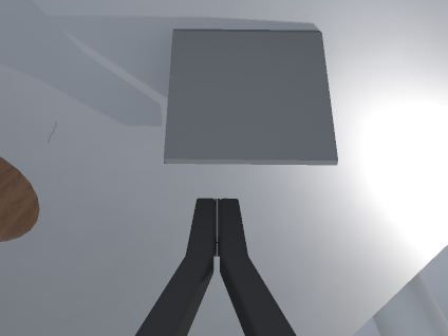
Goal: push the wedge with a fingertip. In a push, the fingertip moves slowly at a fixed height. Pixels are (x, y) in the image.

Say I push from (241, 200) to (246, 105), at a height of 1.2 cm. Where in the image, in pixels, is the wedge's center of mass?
(246, 96)

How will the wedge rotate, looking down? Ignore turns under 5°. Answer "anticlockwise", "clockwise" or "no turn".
no turn
